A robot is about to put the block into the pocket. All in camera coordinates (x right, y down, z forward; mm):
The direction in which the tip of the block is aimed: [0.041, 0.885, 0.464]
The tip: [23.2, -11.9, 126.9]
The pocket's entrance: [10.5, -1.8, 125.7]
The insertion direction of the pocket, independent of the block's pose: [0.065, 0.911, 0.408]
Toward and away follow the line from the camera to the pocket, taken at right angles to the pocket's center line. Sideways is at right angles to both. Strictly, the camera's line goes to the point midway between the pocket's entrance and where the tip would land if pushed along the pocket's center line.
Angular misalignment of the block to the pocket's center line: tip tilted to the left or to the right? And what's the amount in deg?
Left, 2°
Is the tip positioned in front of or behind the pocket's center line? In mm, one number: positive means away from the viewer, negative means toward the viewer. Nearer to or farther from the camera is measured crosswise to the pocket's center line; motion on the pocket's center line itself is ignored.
6.8
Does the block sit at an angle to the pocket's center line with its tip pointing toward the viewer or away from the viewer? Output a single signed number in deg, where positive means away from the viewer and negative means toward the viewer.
3
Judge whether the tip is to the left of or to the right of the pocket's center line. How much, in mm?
Right, 12.6 mm
